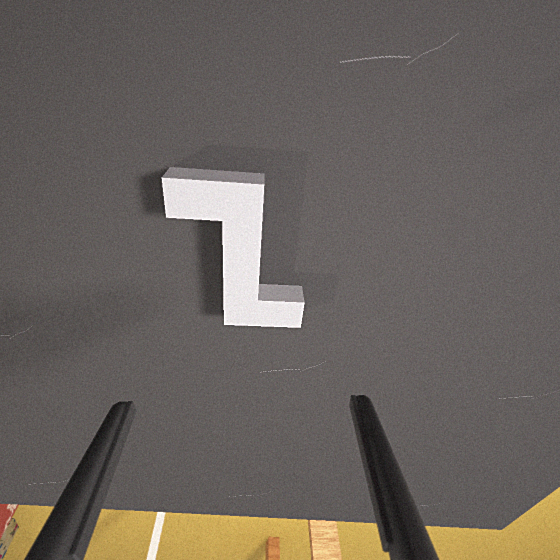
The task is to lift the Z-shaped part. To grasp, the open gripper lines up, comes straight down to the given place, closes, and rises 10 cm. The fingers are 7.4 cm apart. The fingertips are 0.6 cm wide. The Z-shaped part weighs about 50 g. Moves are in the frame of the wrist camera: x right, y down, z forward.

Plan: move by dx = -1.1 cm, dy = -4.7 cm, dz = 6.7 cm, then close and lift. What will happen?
The fingers miss it, and close on air.

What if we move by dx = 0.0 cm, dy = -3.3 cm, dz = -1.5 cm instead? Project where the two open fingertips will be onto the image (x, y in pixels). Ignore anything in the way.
(113, 314) and (360, 309)

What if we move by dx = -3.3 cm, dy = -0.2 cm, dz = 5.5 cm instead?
(116, 360) and (263, 357)

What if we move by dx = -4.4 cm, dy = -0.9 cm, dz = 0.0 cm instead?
(7, 378) and (224, 373)

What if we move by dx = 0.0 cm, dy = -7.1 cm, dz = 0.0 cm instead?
(135, 197) and (349, 195)

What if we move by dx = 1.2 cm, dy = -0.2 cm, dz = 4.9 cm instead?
(203, 364) and (354, 360)

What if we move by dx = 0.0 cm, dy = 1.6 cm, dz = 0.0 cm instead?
(134, 453) and (349, 446)

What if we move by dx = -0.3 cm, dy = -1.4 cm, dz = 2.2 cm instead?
(150, 350) and (331, 346)
